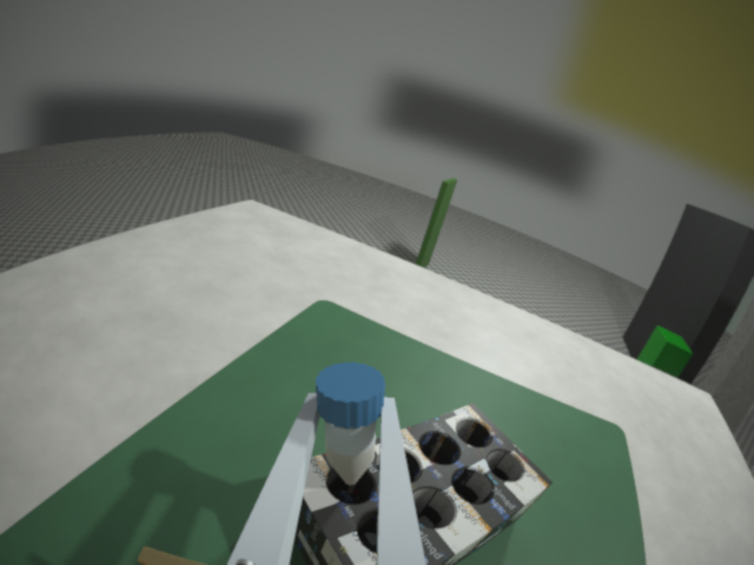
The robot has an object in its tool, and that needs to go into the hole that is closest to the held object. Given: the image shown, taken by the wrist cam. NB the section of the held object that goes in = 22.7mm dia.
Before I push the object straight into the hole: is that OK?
No. Swing the object's top 14 deg right, pivoting on its bottom. Then guide it straight in.
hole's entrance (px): x=350, y=482
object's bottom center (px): x=350, y=480
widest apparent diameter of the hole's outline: 50 px
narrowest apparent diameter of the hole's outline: 39 px
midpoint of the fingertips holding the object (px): x=351, y=401
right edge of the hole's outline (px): x=374, y=491
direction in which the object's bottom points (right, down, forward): [-0.04, 0.93, 0.35]
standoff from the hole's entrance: 2 mm
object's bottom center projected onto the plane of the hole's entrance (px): x=349, y=482
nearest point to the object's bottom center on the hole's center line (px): x=351, y=480
